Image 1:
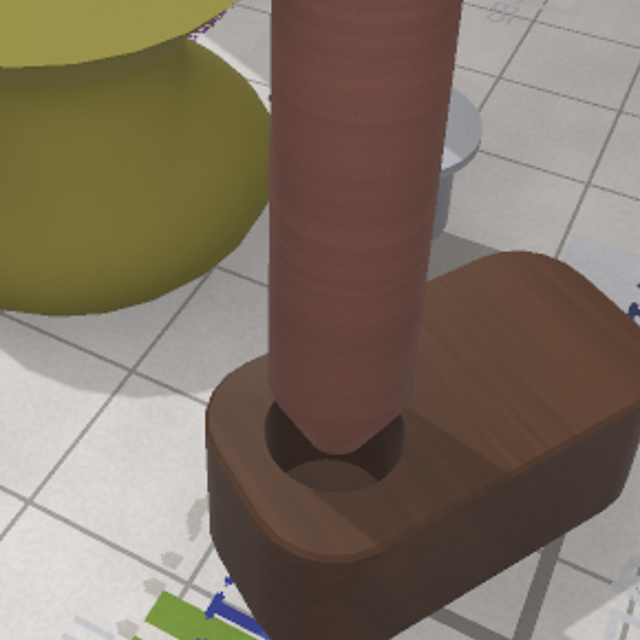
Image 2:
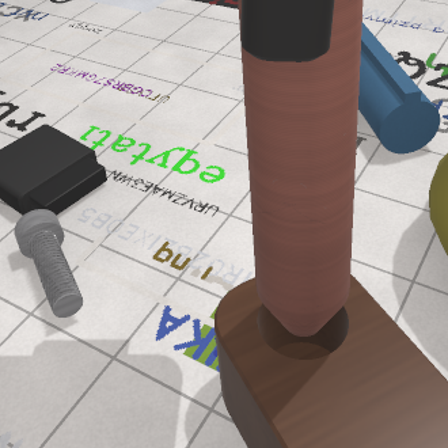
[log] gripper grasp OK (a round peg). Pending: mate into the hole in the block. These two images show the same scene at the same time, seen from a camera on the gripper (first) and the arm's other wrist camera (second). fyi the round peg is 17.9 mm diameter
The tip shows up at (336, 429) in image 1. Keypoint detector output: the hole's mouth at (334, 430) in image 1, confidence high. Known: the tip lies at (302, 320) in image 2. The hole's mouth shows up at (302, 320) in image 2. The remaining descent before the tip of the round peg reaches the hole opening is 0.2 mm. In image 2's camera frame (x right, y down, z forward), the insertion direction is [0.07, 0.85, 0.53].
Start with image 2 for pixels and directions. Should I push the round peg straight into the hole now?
Yes. It's lined up and straight, so push it straight in.
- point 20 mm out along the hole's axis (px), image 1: (341, 324)
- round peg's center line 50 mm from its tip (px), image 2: (300, 116)
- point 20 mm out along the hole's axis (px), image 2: (302, 248)
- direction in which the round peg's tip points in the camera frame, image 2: [0.07, 0.84, 0.53]
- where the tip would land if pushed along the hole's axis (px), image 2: (302, 320)
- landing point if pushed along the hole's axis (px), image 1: (336, 430)
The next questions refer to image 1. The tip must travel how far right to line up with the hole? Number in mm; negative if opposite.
0
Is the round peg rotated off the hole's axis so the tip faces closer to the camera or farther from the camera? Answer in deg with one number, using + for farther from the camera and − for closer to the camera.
0
